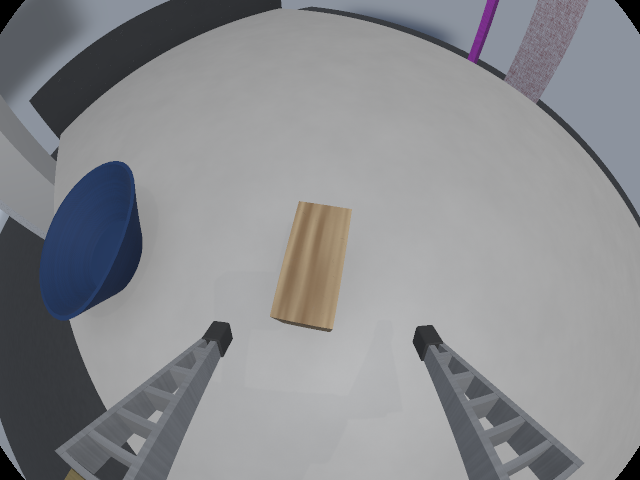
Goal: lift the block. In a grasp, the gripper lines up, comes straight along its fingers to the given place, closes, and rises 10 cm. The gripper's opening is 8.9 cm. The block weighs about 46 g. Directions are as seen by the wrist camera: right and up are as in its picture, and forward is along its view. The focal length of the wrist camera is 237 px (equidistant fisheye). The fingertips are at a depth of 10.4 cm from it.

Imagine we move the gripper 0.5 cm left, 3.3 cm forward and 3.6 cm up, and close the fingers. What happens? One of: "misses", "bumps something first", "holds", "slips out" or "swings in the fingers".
holds

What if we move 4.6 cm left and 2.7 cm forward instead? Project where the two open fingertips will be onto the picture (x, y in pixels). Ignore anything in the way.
(182, 308) and (320, 320)

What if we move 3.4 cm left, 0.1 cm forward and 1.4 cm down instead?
(180, 346) and (345, 364)

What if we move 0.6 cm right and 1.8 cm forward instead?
(252, 320) and (412, 321)

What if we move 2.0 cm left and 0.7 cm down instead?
(198, 339) and (373, 350)

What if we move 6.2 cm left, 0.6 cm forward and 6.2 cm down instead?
(164, 398) and (292, 424)

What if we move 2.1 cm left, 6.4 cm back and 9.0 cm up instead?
(109, 89) and (427, 51)
